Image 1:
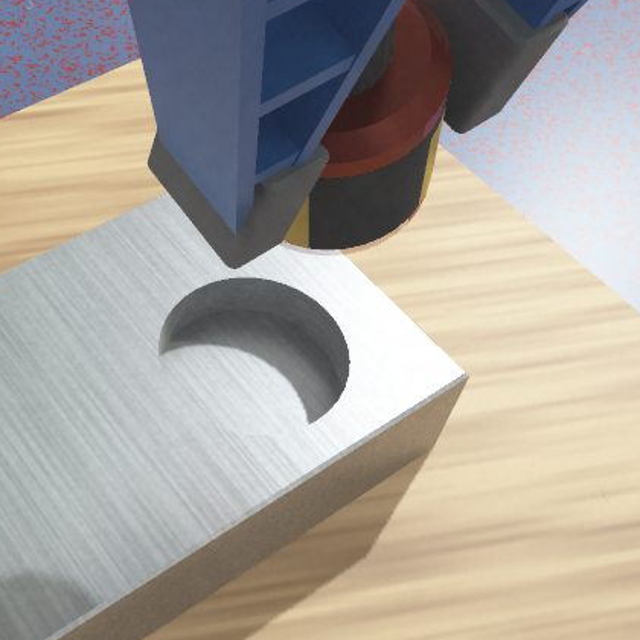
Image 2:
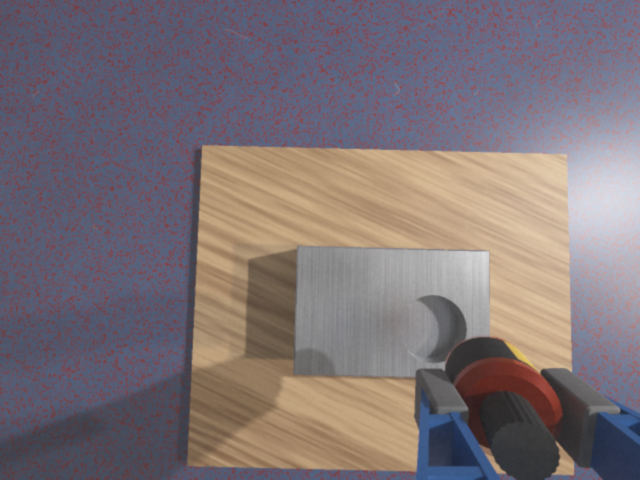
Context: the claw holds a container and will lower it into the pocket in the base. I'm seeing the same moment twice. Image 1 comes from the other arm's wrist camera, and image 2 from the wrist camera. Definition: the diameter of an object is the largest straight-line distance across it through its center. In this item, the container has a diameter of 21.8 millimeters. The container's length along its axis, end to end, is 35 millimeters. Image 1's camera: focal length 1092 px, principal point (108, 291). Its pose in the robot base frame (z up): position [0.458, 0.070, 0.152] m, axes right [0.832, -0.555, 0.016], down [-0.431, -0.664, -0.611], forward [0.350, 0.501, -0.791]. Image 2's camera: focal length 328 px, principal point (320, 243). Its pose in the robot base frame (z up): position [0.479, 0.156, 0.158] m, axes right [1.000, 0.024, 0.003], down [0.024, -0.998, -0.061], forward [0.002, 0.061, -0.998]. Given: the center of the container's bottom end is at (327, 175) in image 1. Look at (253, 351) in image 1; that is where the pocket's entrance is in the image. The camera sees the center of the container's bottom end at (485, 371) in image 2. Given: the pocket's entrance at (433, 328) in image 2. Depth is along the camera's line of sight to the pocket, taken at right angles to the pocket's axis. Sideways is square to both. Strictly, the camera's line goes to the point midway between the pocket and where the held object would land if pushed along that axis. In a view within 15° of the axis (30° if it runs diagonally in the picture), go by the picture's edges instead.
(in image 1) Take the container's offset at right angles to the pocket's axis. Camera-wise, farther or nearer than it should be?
Nearer
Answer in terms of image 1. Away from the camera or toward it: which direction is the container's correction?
Away from the camera.
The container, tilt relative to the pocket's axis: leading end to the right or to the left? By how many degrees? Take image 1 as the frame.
right, 6 degrees
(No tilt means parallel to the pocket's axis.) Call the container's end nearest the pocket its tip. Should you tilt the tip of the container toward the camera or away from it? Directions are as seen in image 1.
toward
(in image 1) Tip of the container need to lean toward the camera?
Yes
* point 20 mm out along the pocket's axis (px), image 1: (273, 262)
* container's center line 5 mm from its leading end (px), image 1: (328, 152)
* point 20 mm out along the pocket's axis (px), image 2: (453, 340)
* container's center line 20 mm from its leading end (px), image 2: (503, 407)
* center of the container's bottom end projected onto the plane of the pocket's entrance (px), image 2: (435, 339)
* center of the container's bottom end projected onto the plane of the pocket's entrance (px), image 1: (278, 369)
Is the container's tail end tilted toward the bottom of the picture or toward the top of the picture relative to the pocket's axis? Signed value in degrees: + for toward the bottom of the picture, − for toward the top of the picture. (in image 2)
+13
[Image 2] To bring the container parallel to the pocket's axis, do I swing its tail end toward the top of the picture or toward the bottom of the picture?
up
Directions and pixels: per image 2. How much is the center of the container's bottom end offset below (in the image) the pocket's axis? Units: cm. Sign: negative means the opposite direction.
+0.31
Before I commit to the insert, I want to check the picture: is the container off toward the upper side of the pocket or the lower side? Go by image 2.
It's off toward the lower side in the picture.
